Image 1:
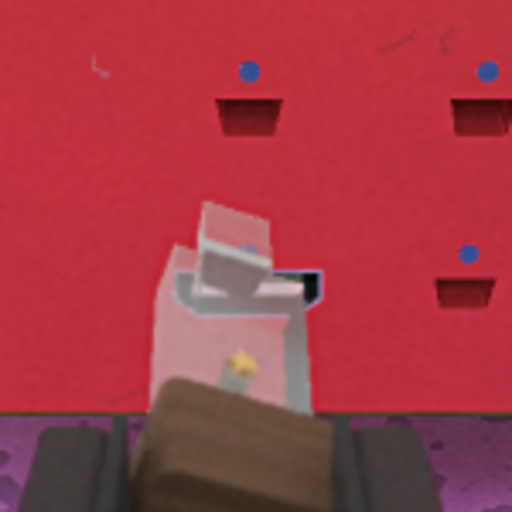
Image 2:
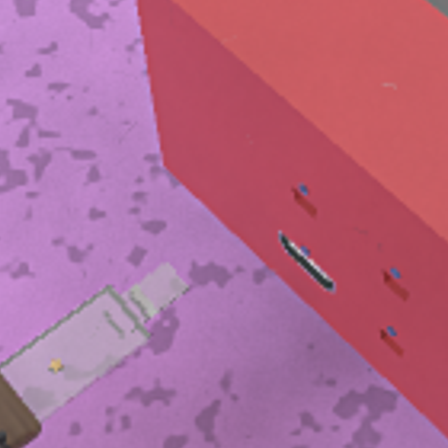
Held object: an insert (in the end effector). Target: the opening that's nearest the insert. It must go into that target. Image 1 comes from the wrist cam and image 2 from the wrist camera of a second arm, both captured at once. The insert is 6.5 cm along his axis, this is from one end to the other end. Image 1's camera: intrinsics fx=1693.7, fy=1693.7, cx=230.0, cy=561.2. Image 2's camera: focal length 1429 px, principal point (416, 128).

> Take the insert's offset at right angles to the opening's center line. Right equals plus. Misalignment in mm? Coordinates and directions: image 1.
-1.7 mm

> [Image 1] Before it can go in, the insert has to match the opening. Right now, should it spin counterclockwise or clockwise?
counterclockwise

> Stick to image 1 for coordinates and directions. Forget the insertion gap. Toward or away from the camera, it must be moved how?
Away from the camera
